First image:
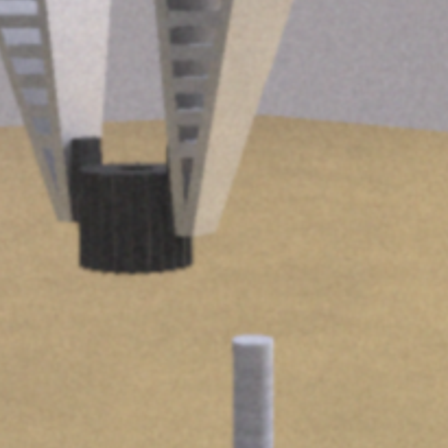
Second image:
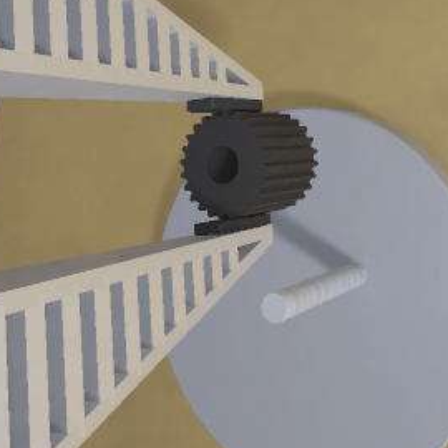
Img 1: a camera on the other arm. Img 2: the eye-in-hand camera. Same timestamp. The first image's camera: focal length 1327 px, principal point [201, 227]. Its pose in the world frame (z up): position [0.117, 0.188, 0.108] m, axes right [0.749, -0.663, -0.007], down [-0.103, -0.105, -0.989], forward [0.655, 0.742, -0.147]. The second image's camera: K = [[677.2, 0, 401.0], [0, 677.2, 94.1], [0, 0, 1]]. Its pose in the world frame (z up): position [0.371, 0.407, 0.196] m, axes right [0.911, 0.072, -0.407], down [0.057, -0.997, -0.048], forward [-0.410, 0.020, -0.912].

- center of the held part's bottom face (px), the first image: [135, 264]
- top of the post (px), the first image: [252, 339]
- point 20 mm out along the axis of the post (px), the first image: [252, 229]
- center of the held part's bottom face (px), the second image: [276, 160]
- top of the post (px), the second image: [273, 308]
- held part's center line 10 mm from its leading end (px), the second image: [250, 162]
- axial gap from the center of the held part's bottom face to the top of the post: 0.0085 m
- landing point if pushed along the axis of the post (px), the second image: [296, 159]
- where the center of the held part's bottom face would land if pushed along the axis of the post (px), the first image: [136, 306]
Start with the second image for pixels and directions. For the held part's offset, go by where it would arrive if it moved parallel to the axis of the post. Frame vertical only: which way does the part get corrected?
Toward the bottom
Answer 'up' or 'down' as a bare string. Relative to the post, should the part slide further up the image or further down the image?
down
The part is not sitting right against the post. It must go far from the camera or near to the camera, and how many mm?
Far from the camera, by 15.5 mm.
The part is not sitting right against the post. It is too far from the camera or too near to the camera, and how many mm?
Too near to the camera, by 15.5 mm.
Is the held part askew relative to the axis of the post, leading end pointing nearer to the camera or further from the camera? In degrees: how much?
nearer, 0.1 degrees
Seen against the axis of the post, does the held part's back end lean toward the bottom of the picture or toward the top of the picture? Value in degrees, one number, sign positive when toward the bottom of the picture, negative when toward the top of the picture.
0.1
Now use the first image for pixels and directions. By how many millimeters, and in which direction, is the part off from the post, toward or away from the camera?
30.1 mm away from the camera
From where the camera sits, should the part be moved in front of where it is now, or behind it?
in front
